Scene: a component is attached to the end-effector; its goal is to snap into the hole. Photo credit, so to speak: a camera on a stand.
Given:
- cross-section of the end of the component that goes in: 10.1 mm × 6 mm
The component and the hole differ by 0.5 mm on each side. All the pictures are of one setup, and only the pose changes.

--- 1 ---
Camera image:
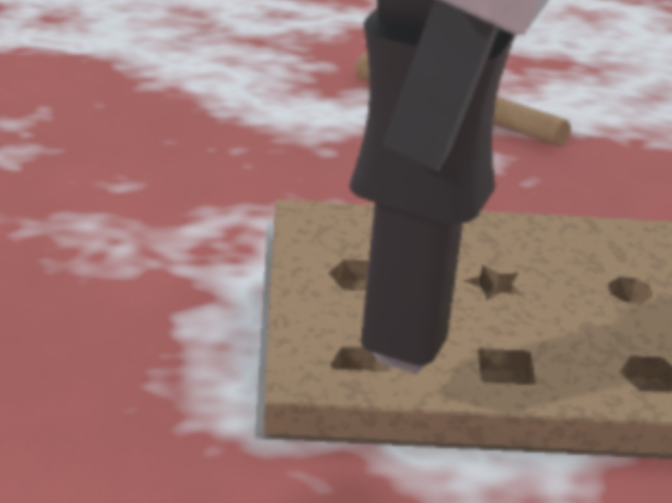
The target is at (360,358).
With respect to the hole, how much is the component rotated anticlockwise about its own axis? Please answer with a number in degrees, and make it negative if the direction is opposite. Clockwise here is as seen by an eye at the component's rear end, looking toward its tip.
-23

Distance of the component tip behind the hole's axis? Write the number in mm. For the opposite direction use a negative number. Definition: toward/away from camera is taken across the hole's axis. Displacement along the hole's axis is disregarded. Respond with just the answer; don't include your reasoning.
-12

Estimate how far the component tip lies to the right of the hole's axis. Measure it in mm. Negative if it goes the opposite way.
7

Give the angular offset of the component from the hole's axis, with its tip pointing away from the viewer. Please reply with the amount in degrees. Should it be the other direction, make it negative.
0
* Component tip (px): (401,361)
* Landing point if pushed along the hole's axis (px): (396,407)

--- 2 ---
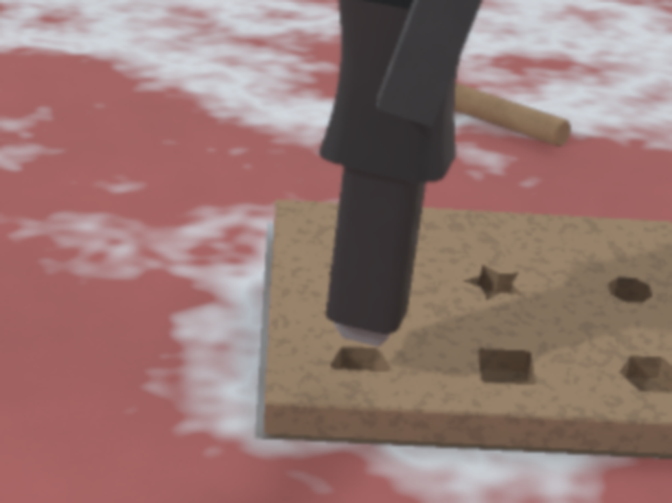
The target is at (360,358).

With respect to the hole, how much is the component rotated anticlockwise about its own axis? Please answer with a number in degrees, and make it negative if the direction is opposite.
-17

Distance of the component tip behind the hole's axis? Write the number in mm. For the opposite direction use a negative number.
-4

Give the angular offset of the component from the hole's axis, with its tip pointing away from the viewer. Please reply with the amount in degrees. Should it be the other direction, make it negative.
-6
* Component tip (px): (363,336)
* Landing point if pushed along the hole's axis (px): (359,373)

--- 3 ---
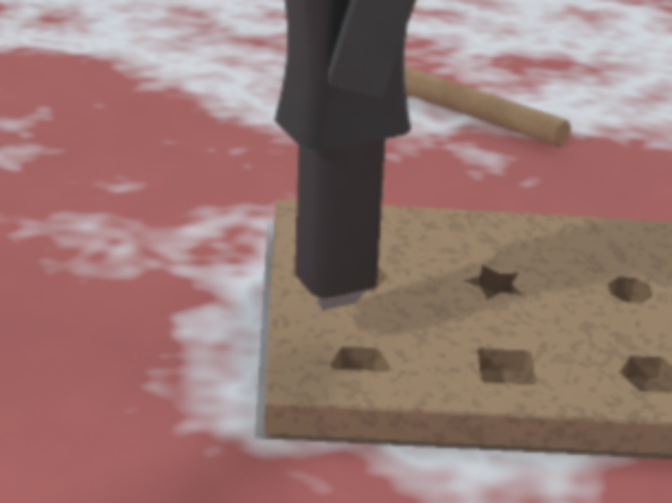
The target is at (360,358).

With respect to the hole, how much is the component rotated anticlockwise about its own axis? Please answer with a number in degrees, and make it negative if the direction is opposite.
25

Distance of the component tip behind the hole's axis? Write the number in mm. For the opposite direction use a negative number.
8

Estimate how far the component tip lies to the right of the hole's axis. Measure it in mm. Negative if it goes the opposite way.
-6

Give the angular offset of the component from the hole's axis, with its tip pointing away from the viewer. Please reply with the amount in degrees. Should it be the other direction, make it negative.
-5
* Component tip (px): (335,301)
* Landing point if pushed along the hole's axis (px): (332,330)

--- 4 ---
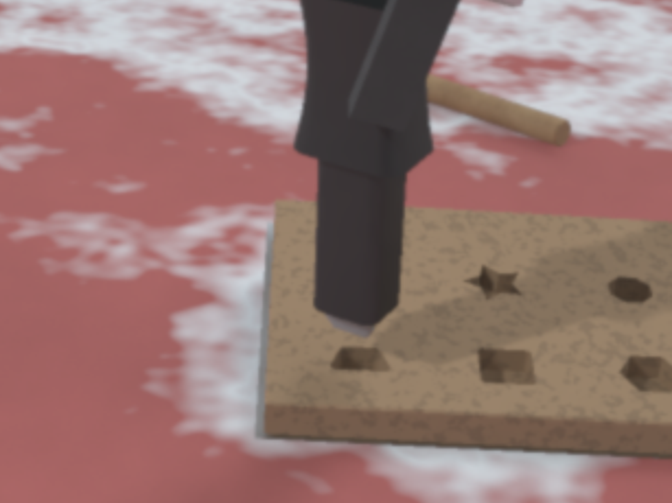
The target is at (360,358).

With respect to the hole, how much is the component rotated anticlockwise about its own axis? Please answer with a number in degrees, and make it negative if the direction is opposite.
-30

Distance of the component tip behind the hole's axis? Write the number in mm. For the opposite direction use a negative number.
0

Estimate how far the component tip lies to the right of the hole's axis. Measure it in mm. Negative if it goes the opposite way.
-1

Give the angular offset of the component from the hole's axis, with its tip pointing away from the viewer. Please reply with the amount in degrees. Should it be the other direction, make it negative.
-5
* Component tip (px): (355,327)
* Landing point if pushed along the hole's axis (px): (352,358)

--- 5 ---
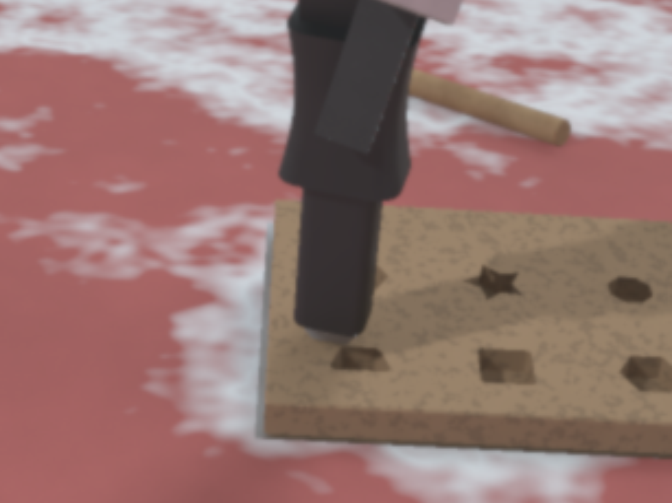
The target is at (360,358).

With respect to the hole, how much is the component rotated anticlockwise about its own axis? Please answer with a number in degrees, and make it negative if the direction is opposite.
-14

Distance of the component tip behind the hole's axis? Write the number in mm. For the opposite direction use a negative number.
5

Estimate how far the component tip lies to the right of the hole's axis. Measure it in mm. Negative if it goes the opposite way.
-6

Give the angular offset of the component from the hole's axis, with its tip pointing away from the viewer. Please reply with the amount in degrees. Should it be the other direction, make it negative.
0
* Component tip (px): (331,334)
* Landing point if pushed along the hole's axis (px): (330,339)

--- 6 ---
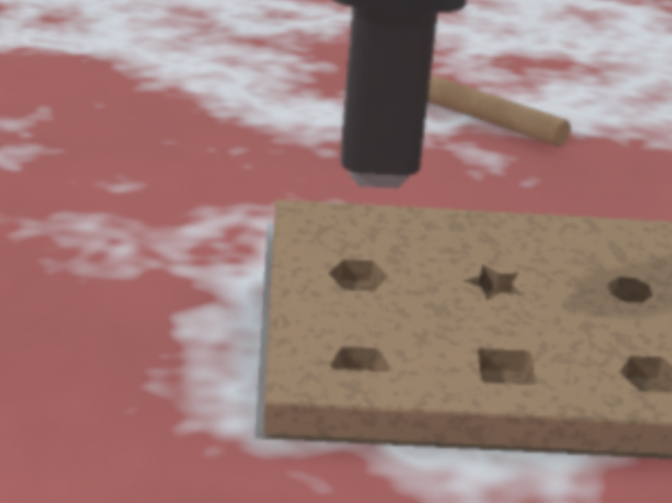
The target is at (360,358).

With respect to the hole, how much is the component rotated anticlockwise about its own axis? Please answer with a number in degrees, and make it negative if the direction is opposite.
0

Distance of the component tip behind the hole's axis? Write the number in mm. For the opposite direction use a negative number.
0

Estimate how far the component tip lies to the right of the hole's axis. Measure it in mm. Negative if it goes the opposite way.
0

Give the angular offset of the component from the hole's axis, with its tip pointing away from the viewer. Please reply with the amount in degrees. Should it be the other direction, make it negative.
0
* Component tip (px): (377,180)
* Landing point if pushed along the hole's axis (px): (360,358)

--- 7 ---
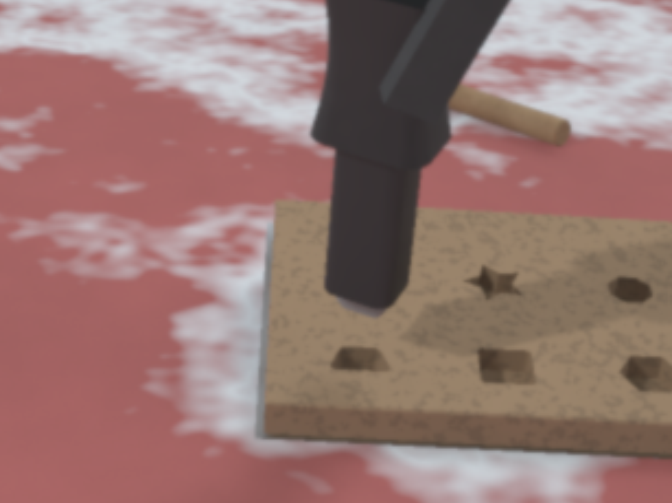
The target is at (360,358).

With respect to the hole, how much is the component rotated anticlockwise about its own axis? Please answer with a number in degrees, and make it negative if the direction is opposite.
-25

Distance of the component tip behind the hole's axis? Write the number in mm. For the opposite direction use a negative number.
2

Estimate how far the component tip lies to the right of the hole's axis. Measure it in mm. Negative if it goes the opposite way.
0

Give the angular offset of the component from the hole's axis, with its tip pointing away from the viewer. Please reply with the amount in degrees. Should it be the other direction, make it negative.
0
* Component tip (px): (364,307)
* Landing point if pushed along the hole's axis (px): (359,352)

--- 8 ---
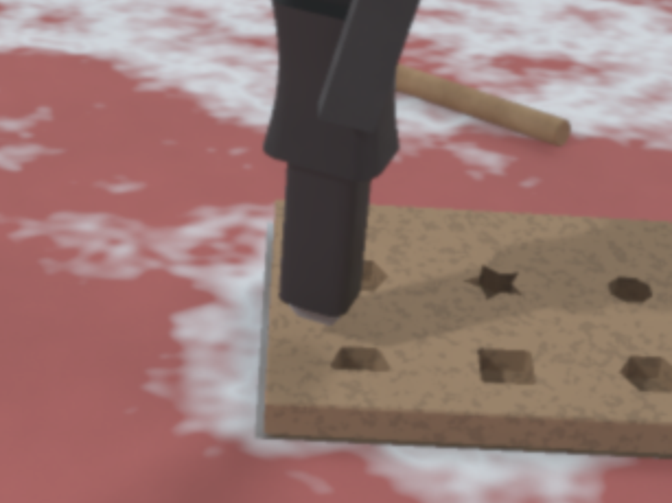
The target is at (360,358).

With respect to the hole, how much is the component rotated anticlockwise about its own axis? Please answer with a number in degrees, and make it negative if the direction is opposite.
-22

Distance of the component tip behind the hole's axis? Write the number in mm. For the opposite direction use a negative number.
6

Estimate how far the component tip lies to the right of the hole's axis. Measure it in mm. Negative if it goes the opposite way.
-8

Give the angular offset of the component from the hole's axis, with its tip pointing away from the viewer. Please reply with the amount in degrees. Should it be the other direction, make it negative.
0
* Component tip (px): (318,315)
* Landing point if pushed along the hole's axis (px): (316,335)
